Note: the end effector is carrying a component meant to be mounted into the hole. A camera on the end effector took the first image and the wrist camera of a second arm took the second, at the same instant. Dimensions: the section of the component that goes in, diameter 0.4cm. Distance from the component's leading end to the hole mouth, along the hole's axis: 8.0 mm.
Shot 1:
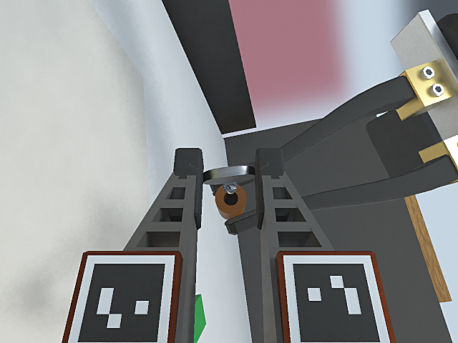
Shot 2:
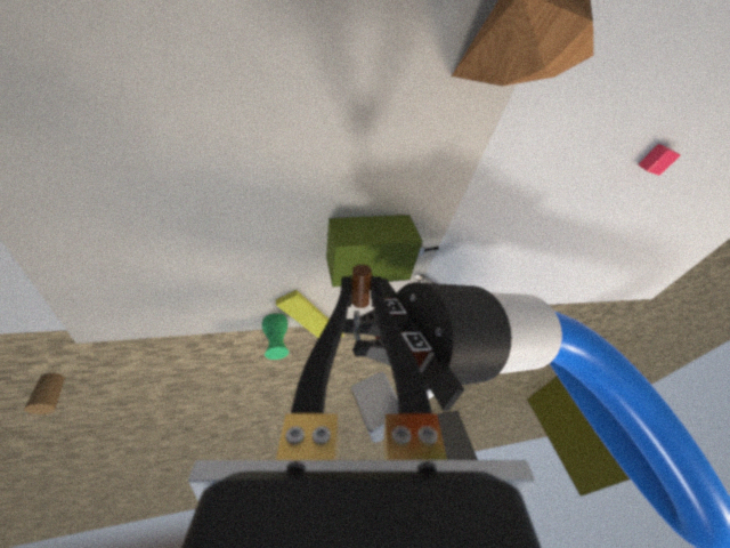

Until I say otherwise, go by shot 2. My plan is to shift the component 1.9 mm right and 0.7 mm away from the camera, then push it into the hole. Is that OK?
Yes. It's already straight, so go ahead.
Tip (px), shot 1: [230, 187]
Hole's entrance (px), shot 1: [230, 198]
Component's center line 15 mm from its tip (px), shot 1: [229, 178]
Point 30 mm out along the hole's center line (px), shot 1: [230, 179]
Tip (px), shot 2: [356, 312]
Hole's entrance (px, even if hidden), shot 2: [360, 302]
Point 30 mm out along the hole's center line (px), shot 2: [359, 336]
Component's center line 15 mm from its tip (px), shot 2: [356, 329]
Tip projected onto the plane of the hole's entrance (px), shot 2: [357, 302]
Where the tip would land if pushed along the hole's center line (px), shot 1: [230, 192]
